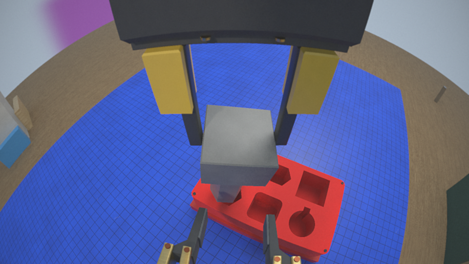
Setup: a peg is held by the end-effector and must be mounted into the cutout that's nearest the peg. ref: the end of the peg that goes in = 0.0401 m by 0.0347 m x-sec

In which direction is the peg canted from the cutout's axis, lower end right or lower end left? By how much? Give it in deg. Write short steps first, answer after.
Lower end at (225, 189)
50 mm back along its center line: (229, 174)
If it were straight, that would be at (223, 172)
The difference has a component of 5.3 px right
At about 0.91 px/mm, that's 5.3 / 0.91 = 5.8 mm
Its top leans asin(5.8 / 50) = 7° that way, so its lower end points left
=> 7° left
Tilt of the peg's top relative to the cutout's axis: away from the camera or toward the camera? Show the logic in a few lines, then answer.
If it were straight, the peg would be seen about 23° from end-on
It's seen about 20° from end-on
Its top leans 23 - 20 = 3° toward the camera, so its lower end points away from the camera
=> toward
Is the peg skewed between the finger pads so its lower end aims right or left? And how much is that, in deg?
7° left
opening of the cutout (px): (228, 192)
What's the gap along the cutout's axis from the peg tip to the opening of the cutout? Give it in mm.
Unclear at this size: probably 0 to 12 mm. A closer look would settle it.
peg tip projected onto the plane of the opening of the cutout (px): (225, 192)
